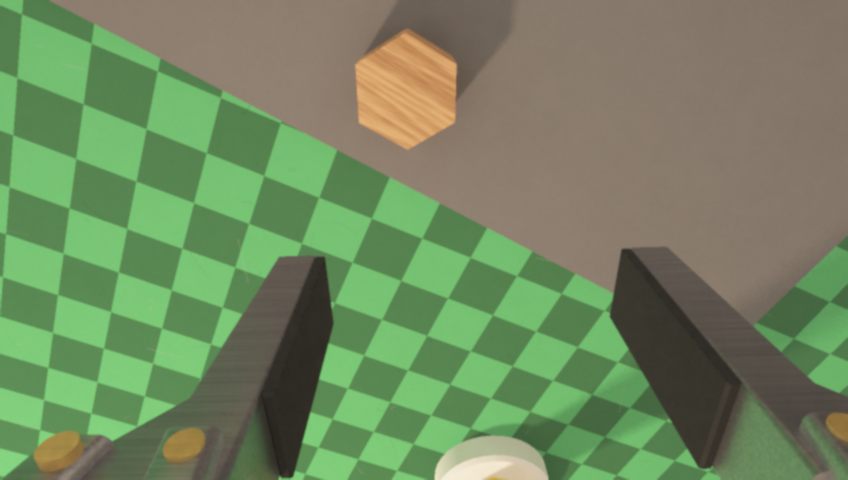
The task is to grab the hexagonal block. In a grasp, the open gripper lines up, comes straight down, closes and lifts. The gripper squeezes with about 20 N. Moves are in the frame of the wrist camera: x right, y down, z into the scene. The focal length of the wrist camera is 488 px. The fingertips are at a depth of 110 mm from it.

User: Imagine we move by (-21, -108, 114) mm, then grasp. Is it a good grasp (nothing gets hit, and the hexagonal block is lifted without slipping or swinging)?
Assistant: No.

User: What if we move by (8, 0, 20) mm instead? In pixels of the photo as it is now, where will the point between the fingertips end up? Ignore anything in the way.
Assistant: (496, 279)
